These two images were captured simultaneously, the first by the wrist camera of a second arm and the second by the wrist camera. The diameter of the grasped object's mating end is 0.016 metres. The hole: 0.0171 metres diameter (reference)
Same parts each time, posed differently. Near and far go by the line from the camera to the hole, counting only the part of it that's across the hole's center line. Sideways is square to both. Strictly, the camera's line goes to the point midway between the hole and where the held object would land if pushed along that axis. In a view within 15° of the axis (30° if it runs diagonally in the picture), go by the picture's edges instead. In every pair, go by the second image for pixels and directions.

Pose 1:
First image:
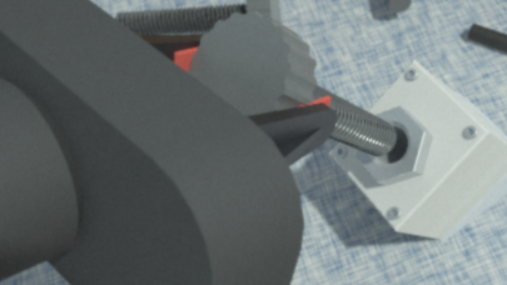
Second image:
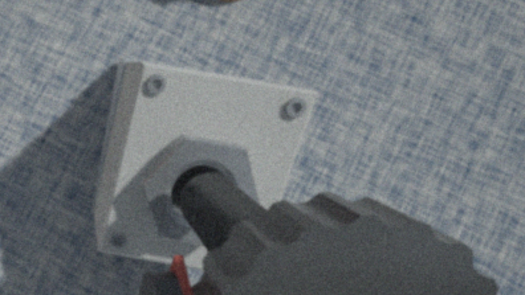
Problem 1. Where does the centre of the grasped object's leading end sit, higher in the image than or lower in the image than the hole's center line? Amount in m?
Higher, 0.0005 m
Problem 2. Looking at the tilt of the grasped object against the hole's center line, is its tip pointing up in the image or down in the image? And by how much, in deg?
0.0°
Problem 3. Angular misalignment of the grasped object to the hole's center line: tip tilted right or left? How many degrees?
0.0°
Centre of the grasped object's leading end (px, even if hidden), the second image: (207, 199)
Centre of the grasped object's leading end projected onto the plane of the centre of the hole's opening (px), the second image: (201, 193)

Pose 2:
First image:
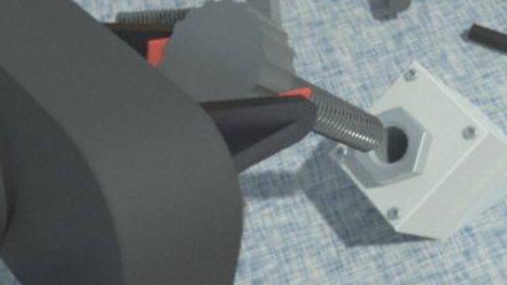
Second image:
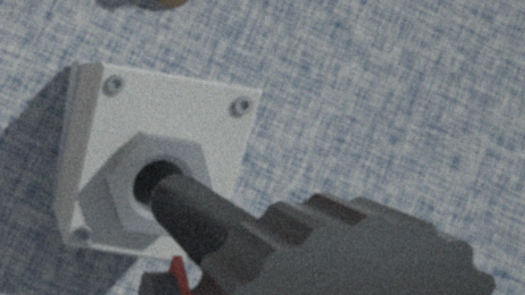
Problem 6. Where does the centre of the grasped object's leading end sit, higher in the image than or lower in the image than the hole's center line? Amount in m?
Higher, 0.0002 m
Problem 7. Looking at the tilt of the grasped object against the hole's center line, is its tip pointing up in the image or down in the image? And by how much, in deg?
Up, 0.1°
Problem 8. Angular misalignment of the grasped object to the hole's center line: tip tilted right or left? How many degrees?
Right, 0.2°
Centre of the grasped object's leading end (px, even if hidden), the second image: (176, 200)
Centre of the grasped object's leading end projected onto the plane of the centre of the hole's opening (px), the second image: (160, 187)

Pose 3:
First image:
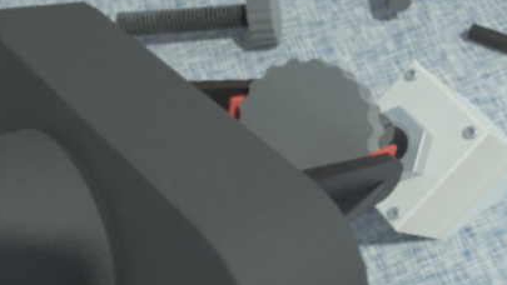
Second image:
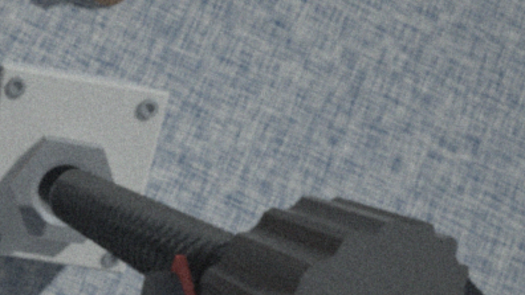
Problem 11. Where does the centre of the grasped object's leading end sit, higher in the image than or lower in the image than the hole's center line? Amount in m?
Higher, 0.0029 m
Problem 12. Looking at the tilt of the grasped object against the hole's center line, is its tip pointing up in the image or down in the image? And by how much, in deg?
Up, 1.5°
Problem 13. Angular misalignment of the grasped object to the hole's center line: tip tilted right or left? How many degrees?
Left, 19.6°
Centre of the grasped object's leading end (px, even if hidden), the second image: (73, 196)
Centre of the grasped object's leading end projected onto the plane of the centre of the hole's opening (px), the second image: (68, 184)

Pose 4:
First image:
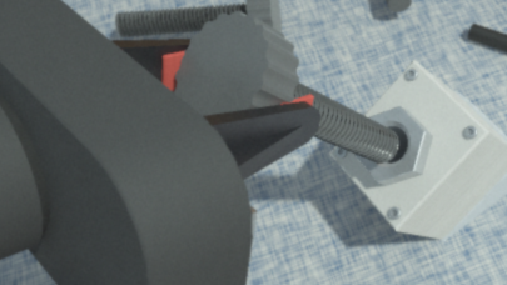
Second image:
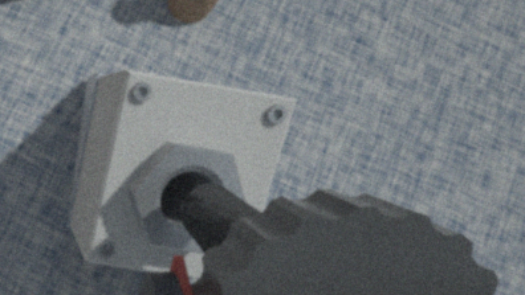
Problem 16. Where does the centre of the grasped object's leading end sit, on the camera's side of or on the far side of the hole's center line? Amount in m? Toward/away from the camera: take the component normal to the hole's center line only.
Far side, 0.0031 m
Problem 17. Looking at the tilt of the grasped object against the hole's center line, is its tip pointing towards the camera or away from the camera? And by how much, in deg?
Away, 4.8°
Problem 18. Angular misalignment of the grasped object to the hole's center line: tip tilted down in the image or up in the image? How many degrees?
Up, 3.5°
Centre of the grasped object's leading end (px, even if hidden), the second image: (207, 210)
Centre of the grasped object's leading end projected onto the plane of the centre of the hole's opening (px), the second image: (199, 205)

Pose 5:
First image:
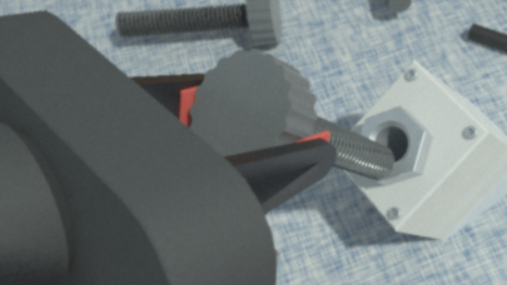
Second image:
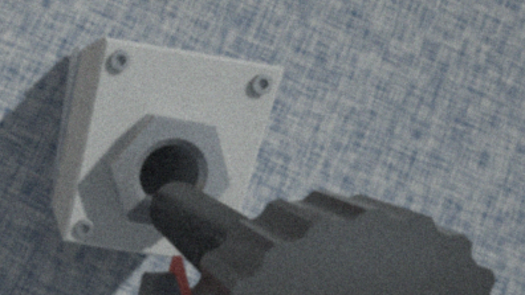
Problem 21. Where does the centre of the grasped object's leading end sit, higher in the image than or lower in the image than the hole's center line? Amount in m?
Lower, 0.0091 m
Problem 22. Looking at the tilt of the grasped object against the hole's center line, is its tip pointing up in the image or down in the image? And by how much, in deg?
0.0°
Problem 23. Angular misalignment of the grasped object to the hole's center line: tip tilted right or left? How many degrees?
0.0°
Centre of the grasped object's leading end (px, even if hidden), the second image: (175, 208)
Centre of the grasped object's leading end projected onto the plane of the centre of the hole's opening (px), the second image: (173, 207)

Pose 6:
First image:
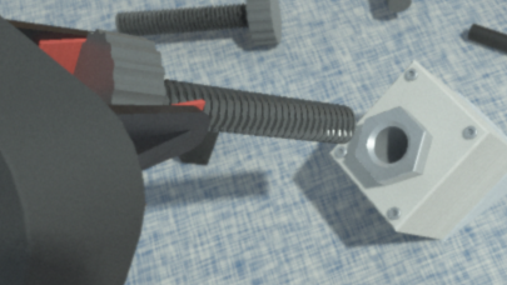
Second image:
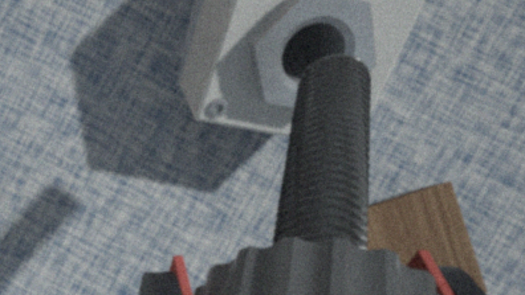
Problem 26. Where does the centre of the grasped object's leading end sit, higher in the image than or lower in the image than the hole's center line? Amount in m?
Lower, 0.0013 m
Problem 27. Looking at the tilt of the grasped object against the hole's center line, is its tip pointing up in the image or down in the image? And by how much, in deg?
Up, 17.1°
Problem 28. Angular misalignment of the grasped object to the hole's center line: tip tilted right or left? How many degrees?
Right, 13.4°
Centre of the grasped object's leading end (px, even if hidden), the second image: (333, 82)
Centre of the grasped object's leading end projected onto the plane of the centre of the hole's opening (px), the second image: (299, 59)
